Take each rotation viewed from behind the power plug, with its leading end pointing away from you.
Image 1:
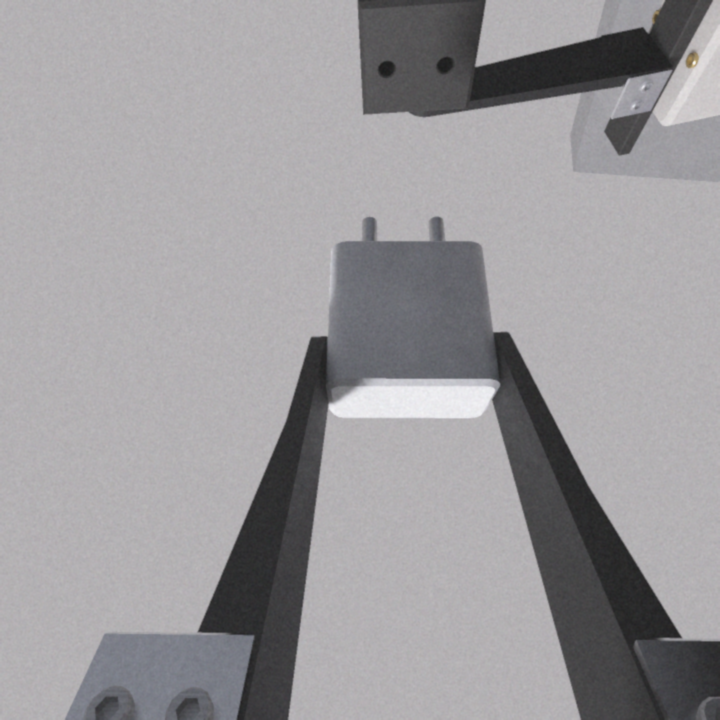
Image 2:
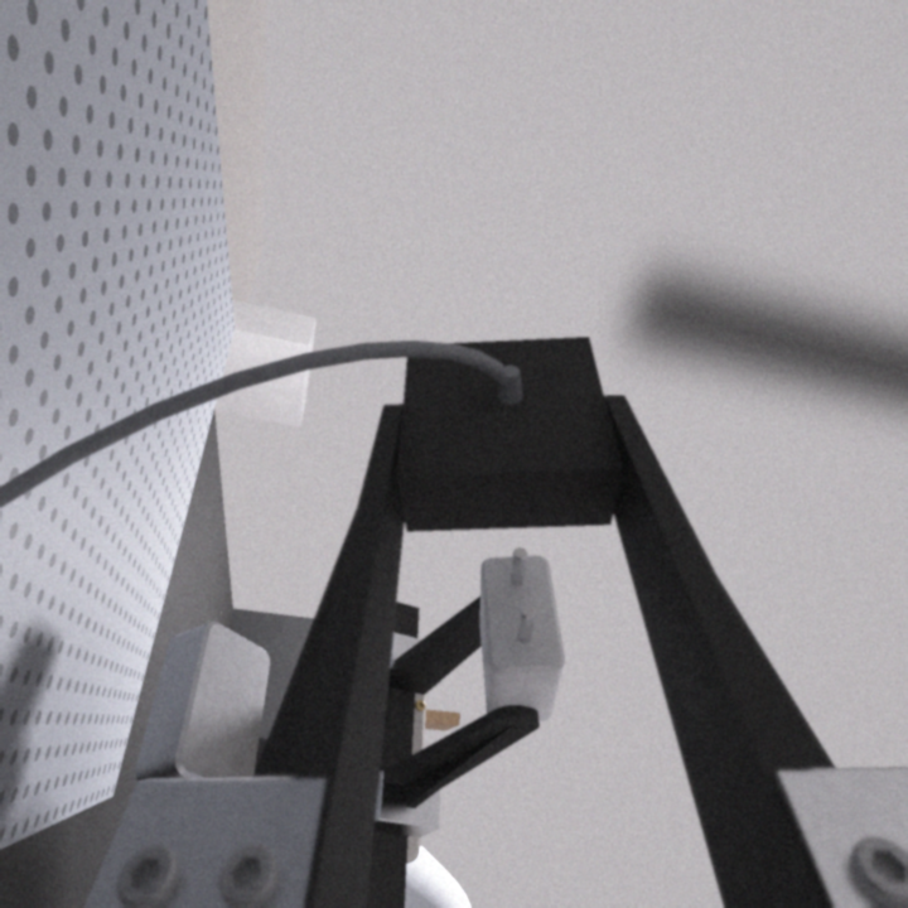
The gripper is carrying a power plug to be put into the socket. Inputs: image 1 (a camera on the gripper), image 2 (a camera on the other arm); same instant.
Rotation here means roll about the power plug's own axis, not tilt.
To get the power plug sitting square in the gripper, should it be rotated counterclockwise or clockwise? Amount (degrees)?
Counterclockwise, 2.9 degrees

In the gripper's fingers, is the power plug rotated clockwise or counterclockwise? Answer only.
Clockwise
